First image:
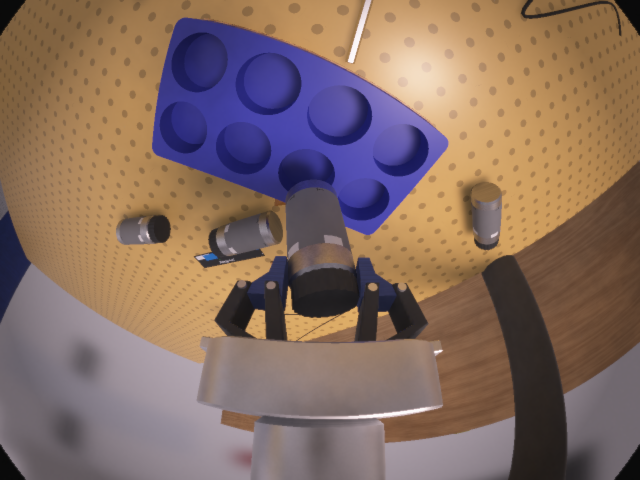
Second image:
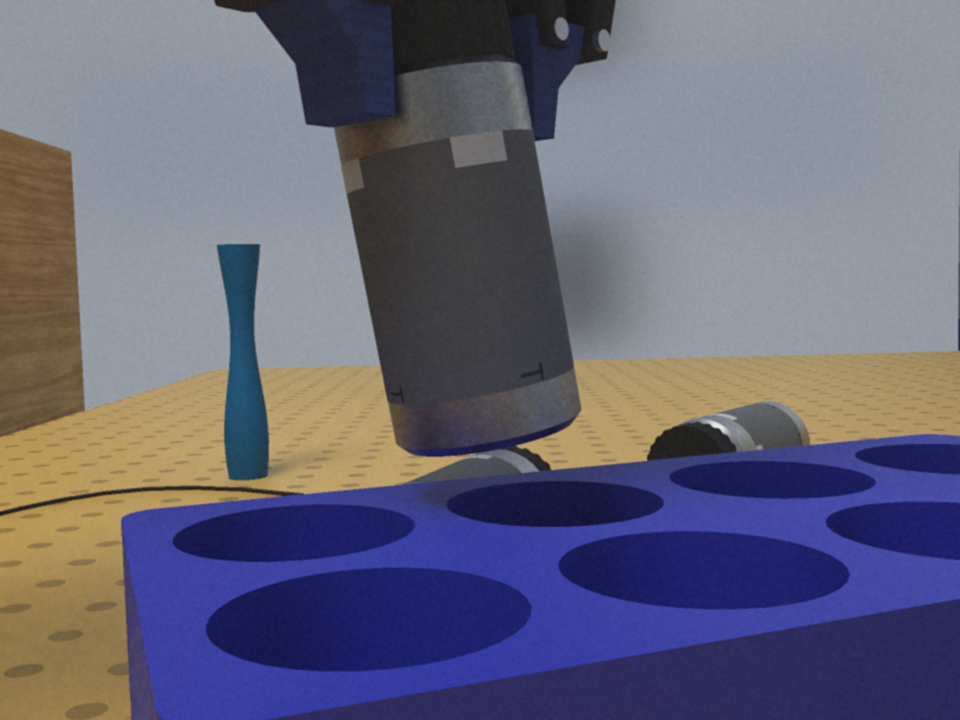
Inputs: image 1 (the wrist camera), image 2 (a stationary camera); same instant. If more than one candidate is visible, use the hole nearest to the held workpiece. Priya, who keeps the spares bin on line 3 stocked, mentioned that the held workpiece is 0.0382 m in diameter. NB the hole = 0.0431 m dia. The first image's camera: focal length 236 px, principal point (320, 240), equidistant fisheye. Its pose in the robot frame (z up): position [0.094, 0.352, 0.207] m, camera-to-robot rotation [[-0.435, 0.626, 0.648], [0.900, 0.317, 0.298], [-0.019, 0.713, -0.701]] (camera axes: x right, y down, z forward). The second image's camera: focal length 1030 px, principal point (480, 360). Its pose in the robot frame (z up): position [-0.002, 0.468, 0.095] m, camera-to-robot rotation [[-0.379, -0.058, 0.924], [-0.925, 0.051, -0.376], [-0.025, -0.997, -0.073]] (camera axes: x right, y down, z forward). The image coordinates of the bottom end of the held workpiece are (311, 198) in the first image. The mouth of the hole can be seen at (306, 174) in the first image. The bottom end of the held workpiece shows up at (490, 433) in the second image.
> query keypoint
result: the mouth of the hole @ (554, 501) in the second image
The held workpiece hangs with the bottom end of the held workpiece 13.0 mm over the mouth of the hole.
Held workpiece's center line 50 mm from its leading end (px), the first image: (319, 253)
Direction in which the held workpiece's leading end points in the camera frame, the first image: [-0.12, -0.77, 0.63]
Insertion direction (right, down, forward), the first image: [0.02, -0.71, 0.70]
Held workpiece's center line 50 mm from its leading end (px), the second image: (444, 189)
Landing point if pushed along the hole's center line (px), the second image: (491, 497)
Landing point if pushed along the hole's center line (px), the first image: (312, 189)
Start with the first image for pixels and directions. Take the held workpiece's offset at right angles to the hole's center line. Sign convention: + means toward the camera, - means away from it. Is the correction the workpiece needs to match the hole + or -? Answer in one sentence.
The correction is +.
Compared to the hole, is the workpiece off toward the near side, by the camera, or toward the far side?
Toward the far side, 12.5 mm.
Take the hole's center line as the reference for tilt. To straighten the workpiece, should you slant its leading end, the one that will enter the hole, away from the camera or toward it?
away
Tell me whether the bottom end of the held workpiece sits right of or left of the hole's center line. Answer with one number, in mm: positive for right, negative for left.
5.5
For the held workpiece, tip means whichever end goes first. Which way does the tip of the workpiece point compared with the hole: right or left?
Left
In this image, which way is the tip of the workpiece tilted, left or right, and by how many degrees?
Left, 8.4 degrees
